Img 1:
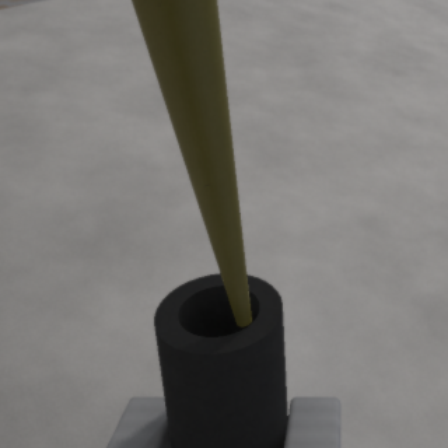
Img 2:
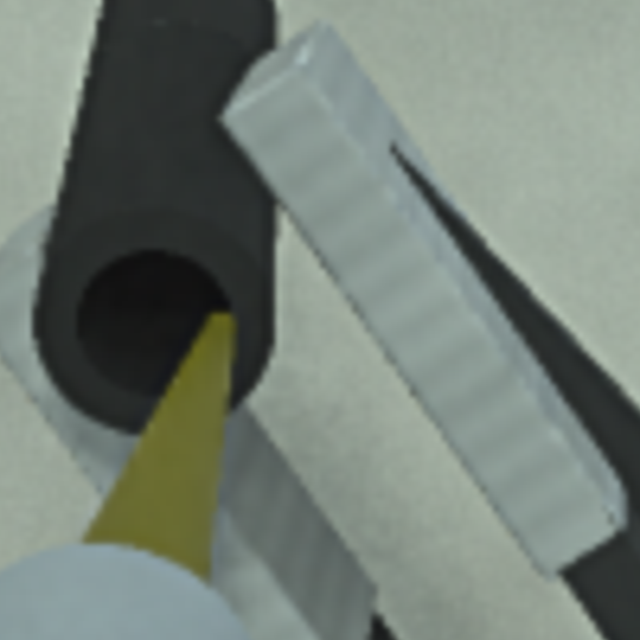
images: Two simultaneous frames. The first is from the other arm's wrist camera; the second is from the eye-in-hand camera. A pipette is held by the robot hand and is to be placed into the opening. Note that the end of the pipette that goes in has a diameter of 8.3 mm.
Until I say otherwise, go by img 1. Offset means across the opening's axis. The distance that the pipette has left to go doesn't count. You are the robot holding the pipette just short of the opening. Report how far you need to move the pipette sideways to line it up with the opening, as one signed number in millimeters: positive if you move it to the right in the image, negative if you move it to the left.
-3 mm
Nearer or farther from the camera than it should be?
nearer
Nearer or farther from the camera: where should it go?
farther
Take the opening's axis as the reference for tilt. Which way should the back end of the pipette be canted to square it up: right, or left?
It should be canted right.
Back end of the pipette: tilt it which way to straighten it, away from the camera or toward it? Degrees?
Toward the camera, 3°
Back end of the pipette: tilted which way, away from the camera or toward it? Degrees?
Away from the camera, 3°
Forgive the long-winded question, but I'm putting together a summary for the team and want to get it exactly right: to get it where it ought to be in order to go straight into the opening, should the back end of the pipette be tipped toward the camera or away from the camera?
Toward
